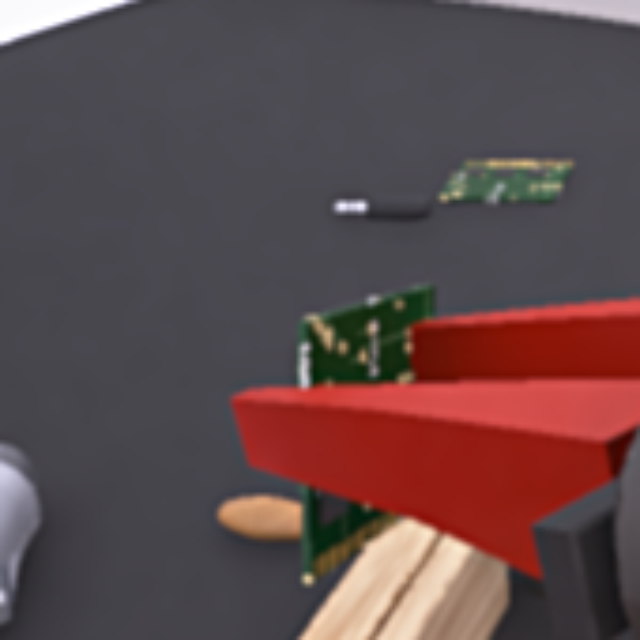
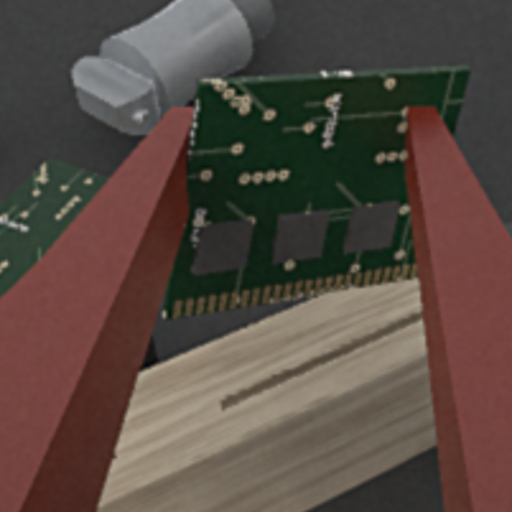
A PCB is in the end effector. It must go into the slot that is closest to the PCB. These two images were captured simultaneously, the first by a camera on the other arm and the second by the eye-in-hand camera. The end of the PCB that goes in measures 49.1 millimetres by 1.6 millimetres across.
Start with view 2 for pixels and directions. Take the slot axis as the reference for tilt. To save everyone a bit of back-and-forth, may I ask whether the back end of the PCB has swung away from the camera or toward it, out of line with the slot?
Away
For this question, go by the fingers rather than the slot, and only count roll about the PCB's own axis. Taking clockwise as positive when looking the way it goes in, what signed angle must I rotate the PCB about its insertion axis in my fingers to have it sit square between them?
24°
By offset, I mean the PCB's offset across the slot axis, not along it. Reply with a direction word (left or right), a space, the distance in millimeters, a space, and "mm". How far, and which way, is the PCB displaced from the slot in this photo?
left 8 mm
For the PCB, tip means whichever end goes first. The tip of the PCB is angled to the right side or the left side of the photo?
It is angled to the left side.
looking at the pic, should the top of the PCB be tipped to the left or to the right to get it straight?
left
